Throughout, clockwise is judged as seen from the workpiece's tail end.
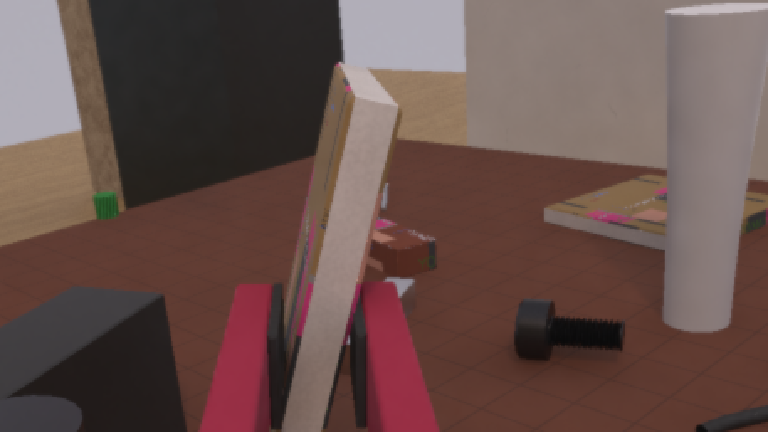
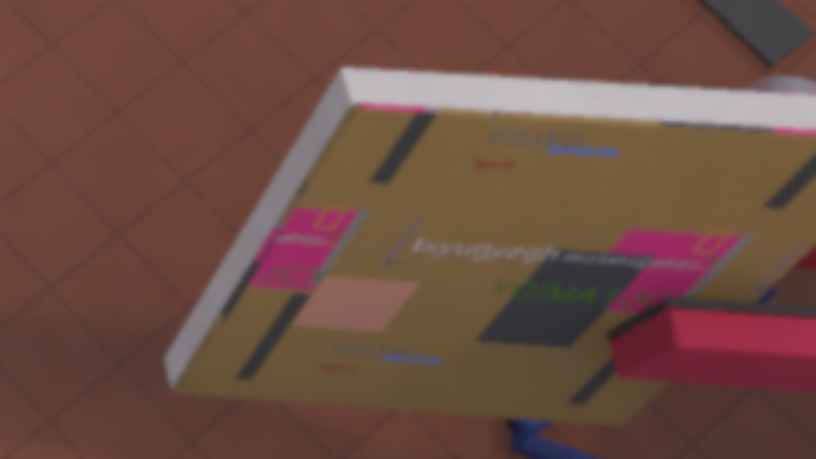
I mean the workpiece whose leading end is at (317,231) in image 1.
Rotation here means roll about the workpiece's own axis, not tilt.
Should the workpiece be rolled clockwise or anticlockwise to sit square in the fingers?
Anticlockwise

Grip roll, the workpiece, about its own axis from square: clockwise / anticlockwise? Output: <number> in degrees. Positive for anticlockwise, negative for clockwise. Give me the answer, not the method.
-13
